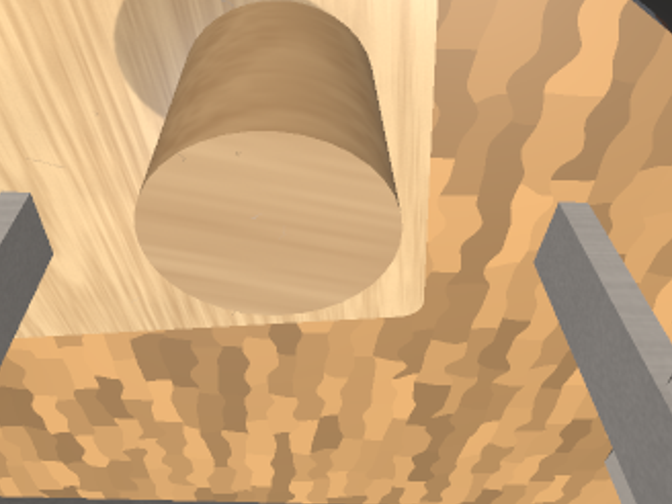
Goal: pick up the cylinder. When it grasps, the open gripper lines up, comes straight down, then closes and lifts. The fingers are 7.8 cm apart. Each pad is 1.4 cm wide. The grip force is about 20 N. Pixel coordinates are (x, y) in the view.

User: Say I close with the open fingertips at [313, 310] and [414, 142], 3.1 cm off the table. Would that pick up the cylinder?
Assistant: No
